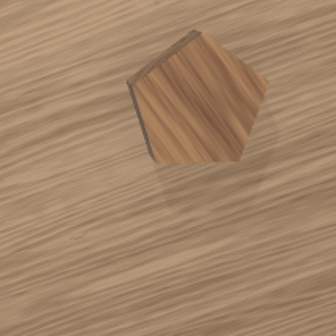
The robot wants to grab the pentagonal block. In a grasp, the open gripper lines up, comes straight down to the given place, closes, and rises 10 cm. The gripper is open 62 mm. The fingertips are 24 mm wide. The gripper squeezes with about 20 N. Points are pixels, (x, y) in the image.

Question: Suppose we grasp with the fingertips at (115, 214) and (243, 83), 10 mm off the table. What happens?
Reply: A finger hits the pentagonal block on the way in.
